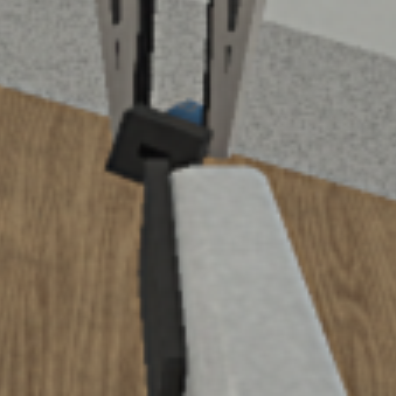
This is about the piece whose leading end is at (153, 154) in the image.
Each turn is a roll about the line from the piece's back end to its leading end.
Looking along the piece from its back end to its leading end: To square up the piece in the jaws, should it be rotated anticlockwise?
No

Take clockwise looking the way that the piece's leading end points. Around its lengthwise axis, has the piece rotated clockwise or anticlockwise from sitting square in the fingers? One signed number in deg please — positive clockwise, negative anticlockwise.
-16

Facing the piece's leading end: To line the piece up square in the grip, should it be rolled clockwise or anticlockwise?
Anticlockwise
